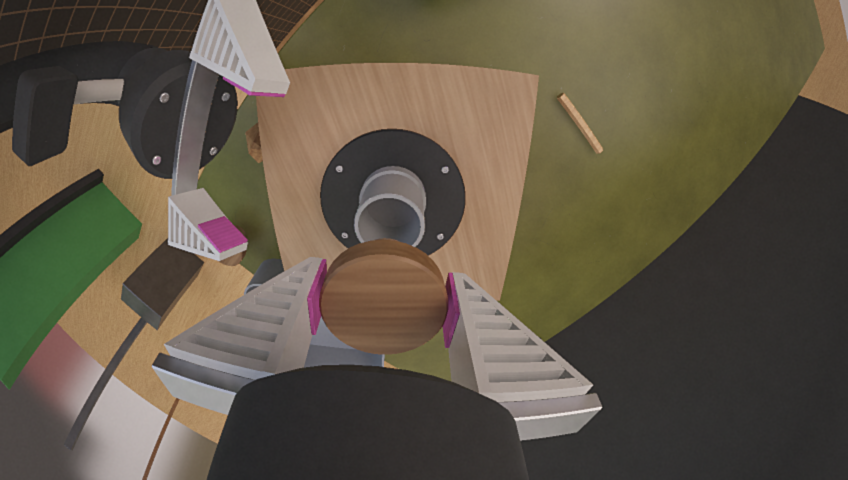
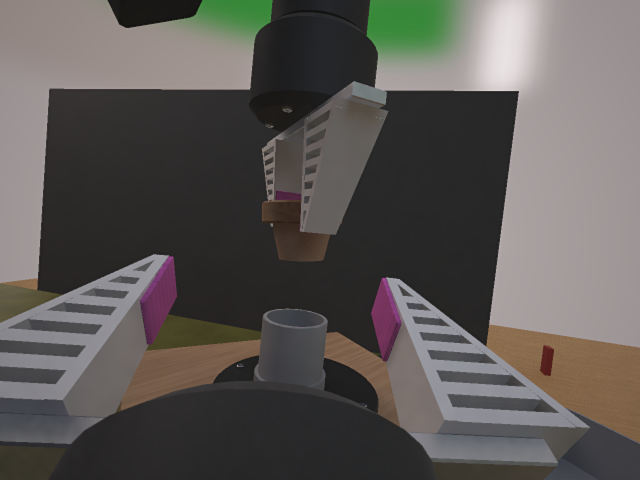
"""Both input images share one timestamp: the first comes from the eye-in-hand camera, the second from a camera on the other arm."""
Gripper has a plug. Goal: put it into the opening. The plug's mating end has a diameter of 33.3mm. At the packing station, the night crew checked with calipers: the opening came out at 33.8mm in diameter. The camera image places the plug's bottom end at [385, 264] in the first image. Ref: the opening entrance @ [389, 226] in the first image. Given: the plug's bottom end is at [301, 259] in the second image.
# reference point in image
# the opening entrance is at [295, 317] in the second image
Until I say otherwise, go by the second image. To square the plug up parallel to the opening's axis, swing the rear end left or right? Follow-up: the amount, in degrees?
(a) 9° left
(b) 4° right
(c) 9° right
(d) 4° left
b

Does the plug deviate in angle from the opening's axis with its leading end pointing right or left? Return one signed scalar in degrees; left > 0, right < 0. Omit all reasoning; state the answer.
-4

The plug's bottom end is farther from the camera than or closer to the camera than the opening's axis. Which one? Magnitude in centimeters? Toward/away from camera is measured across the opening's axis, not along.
0.0 cm
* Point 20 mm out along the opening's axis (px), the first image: [386, 246]
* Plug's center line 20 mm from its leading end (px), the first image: [384, 291]
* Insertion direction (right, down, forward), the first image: [-0.04, -0.51, 0.86]
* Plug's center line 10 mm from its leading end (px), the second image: [301, 242]
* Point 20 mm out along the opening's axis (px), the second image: [298, 284]
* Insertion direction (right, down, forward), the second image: [-0.10, 0.99, 0.05]
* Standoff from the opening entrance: 3.5 cm
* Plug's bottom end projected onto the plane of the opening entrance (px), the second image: [295, 317]
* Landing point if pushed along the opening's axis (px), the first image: [389, 227]
